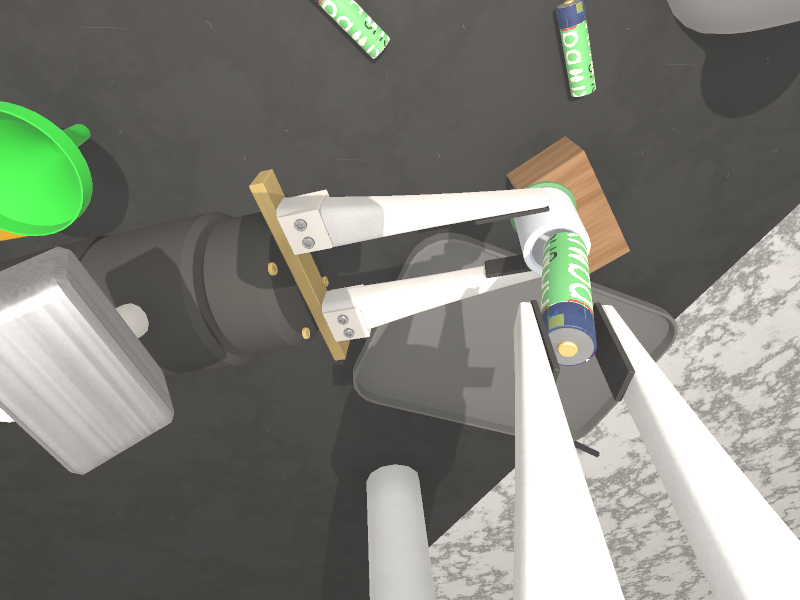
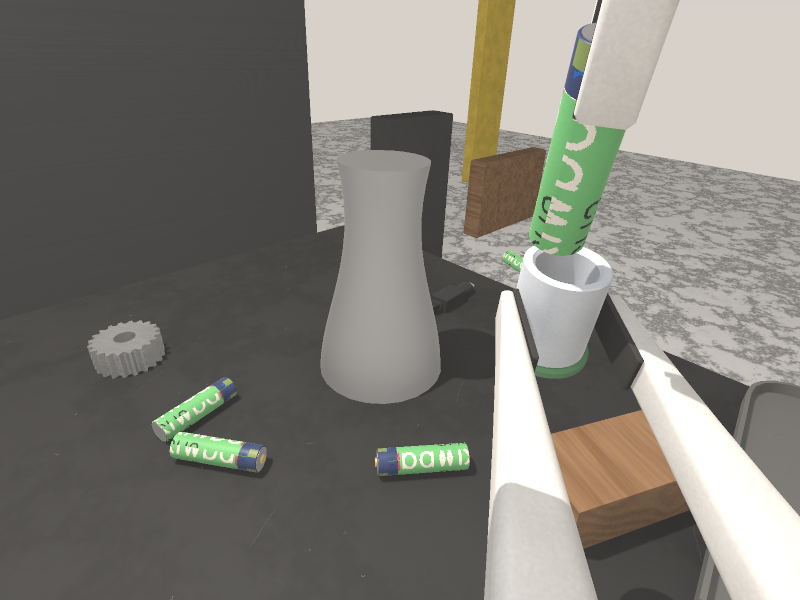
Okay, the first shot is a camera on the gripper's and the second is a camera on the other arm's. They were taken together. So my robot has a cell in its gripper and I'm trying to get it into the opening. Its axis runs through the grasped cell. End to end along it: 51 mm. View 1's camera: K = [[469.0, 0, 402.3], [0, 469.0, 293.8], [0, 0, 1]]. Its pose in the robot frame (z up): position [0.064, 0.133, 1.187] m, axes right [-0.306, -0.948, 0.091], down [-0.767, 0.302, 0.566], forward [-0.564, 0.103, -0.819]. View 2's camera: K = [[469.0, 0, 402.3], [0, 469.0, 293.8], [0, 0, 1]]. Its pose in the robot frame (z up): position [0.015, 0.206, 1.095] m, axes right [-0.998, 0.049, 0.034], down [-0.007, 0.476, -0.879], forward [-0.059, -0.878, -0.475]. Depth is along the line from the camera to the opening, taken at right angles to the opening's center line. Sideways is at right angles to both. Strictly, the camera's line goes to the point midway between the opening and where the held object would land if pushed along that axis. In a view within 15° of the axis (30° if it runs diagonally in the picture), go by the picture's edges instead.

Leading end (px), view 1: (564, 249)
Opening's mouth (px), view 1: (556, 251)
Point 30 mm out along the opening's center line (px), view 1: (575, 302)
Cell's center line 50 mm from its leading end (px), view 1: (567, 347)
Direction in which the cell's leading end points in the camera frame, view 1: [0.25, -0.58, 0.77]
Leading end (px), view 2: (556, 238)
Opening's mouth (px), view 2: (568, 263)
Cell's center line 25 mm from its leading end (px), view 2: (581, 154)
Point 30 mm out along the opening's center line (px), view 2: (601, 156)
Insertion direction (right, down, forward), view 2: [-0.04, 0.79, 0.61]
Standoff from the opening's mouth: 6.9 mm
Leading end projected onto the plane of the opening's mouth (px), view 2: (550, 259)
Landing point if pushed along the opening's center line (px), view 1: (560, 239)
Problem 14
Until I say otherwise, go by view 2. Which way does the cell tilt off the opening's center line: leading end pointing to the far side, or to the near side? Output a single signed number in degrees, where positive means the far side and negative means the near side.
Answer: 11
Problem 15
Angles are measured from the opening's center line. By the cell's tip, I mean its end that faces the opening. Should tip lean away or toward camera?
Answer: toward
